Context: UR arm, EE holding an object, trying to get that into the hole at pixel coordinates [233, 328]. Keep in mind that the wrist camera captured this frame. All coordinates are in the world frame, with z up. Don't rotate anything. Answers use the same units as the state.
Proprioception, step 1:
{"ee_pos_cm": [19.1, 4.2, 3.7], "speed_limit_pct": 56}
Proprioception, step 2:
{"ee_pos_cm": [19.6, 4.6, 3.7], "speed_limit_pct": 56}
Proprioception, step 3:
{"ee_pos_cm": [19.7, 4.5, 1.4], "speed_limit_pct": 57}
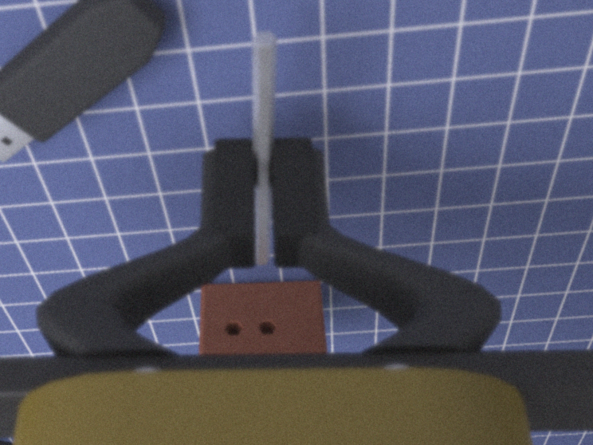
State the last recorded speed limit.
57%

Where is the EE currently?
[19.7, 4.5, 1.4]

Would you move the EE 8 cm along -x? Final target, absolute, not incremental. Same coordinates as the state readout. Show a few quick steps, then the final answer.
Now at [19.7, 4.5, 1.4]
Move by [-8.0, 0.0, 0.0]
x: 19.7 - 8.0 = 11.7
y: 4.5 + 0.0 = 4.5
z: 1.4 + 0.0 = 1.4
Final answer: [11.7, 4.5, 1.4]

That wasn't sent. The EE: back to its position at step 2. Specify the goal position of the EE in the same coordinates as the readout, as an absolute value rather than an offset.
[19.6, 4.6, 3.7]
